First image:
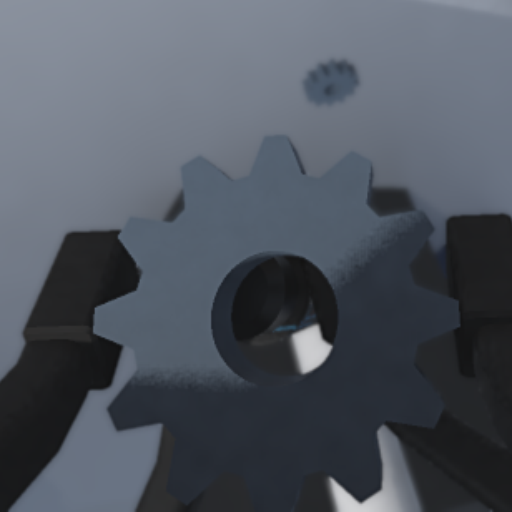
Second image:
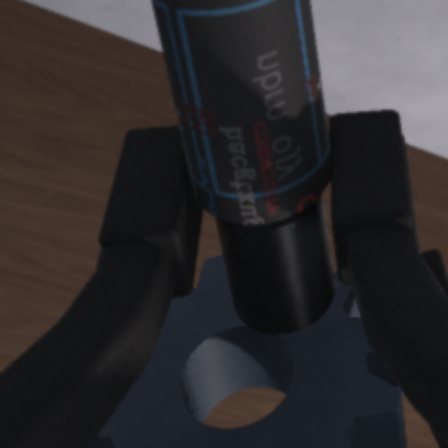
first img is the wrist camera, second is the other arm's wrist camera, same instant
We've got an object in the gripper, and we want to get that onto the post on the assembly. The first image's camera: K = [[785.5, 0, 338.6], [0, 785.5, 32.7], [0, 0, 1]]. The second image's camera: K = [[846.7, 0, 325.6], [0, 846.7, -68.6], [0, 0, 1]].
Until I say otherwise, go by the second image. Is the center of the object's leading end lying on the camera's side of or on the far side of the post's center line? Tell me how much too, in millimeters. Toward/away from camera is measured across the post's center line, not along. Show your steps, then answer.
Leading end at (237, 373), post at (286, 302)
Gap along the axis ≈ 5.7 mm
Pushed straight on, it lands at (229, 340)
Its miss has a component of 21.7 px towards the camera
Scale that way ≈ 6.6 px/mm
Offset = 21.7 / 6.6 = 3.3 mm
Final answer: Camera's side, 3.3 mm
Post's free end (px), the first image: (235, 289)
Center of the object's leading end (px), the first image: (287, 314)
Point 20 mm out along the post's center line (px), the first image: (200, 289)
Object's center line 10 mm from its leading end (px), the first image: (276, 316)
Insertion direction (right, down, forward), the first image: [0.06, 0.31, 0.95]
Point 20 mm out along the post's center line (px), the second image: (305, 411)
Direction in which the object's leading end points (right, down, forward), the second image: [-0.11, -0.91, -0.41]
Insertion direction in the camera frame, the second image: [-0.11, -0.91, -0.41]
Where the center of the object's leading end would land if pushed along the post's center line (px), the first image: (293, 313)

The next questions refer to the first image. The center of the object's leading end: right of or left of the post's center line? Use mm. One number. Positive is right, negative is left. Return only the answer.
7.7

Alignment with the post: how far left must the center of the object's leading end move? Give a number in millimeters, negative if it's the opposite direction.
7.7
